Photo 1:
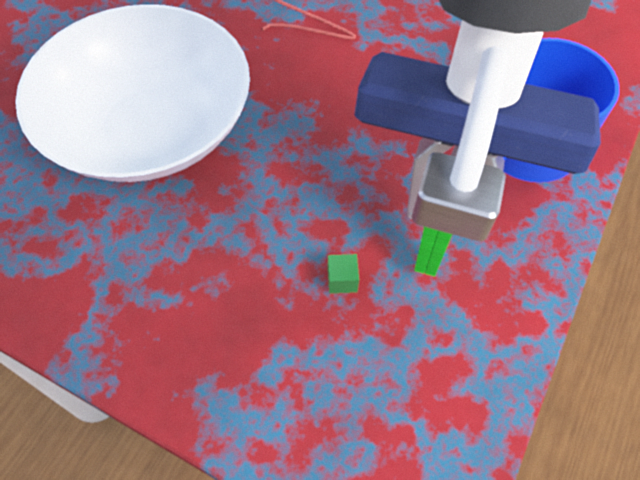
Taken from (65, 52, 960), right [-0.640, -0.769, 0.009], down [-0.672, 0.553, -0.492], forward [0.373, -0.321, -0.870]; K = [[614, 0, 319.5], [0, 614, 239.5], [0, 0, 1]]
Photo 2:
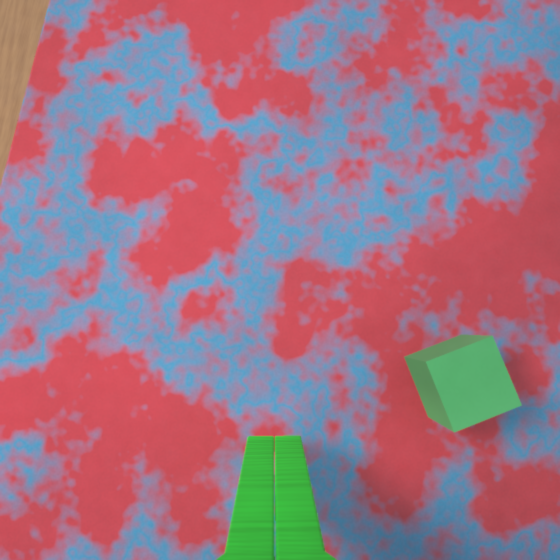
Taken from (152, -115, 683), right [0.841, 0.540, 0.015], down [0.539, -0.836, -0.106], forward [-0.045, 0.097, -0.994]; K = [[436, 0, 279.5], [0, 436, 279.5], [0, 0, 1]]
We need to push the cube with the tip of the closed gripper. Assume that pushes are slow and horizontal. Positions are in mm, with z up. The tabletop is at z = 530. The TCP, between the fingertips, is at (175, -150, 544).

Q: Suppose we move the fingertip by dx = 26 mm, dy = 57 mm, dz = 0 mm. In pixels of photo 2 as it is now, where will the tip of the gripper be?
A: (441, 353)

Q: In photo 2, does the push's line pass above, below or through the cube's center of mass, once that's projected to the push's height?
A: Above it

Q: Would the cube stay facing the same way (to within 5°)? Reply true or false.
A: false
